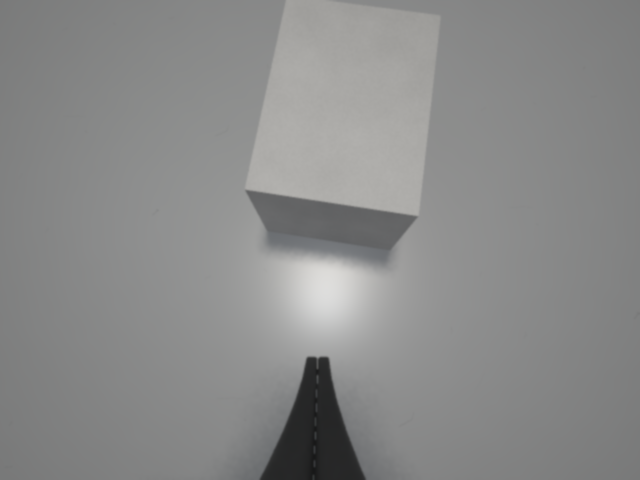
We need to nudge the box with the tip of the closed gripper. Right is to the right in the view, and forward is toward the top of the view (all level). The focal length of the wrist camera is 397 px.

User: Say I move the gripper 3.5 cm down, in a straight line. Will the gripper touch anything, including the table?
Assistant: No

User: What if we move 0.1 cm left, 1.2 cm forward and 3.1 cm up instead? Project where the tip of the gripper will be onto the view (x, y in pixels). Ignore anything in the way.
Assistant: (314, 329)

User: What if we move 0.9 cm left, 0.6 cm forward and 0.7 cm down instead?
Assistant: (294, 347)
